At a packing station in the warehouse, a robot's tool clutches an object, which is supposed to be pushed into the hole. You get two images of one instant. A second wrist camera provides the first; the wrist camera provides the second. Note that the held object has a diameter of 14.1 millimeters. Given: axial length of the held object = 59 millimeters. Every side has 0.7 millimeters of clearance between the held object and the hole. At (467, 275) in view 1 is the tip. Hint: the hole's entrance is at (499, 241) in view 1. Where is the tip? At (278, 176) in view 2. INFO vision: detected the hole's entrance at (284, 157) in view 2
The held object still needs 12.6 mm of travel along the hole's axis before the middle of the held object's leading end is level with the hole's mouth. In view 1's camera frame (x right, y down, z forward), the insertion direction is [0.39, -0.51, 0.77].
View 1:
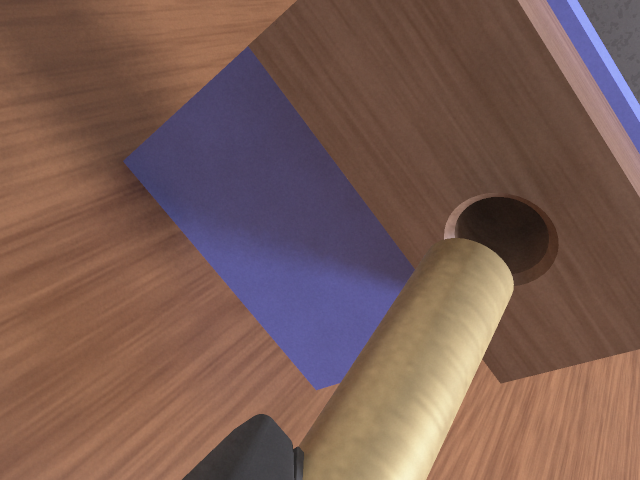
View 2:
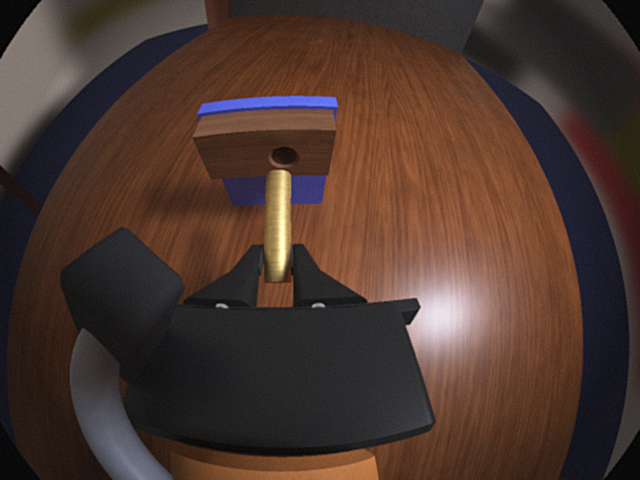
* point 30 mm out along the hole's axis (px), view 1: (467, 363)
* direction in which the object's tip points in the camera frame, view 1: [0.52, -0.57, 0.64]
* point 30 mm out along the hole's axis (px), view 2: (282, 199)
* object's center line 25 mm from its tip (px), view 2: (277, 217)
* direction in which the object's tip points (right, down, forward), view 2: [-0.04, -0.98, 0.21]
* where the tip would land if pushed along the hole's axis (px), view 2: (279, 160)
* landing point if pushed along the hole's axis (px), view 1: (480, 233)

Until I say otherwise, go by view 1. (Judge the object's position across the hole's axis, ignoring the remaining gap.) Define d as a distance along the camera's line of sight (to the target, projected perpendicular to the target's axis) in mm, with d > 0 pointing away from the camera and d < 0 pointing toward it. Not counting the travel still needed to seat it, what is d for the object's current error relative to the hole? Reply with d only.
-1

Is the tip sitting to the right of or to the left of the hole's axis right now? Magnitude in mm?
left, 3 mm

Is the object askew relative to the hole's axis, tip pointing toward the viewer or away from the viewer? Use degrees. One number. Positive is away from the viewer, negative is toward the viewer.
-8

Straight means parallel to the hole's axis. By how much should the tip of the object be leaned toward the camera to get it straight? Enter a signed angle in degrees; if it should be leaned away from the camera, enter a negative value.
-8°

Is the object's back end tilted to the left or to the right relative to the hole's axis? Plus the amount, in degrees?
left, 8°

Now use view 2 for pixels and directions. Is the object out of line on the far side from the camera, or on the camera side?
On the far side from the camera, 2 mm.

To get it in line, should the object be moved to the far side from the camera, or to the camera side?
To the camera side, 2 mm.
